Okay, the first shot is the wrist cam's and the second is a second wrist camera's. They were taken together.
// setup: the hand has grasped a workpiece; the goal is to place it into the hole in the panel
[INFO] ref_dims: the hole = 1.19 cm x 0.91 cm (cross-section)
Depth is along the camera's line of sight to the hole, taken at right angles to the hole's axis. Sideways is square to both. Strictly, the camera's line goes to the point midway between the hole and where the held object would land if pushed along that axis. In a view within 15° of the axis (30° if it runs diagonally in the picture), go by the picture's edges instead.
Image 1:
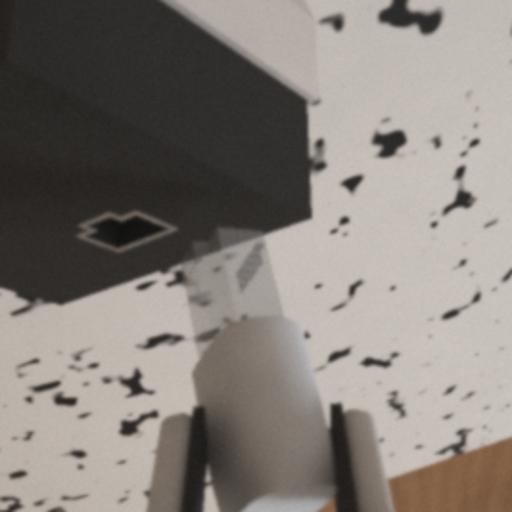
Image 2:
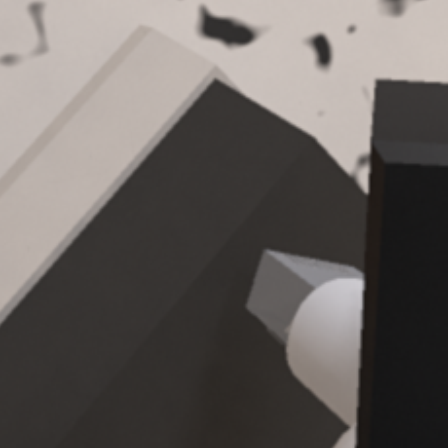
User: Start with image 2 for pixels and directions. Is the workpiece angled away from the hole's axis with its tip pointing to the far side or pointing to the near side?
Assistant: far side

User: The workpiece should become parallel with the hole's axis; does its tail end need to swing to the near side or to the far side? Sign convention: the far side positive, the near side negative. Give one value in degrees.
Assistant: 15.3

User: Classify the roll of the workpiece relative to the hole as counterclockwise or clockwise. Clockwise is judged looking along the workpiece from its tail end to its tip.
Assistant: counterclockwise

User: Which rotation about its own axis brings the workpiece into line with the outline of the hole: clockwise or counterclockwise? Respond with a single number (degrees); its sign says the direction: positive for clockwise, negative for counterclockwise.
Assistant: 25.3

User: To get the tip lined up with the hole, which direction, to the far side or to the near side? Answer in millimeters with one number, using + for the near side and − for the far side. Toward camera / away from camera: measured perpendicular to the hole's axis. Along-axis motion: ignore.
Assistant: -19.7
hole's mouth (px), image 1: [126, 232]
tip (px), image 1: [224, 253]
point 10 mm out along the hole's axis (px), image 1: [123, 293]
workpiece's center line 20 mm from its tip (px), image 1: [252, 385]
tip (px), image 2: [299, 285]
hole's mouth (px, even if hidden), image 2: [333, 325]
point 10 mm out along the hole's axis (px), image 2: [382, 362]
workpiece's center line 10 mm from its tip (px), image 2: [341, 317]
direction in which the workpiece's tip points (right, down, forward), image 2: [-0.54, -0.22, 0.81]
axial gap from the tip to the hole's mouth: 8.7 mm
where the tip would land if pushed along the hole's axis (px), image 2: [255, 252]
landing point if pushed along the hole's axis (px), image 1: [224, 195]
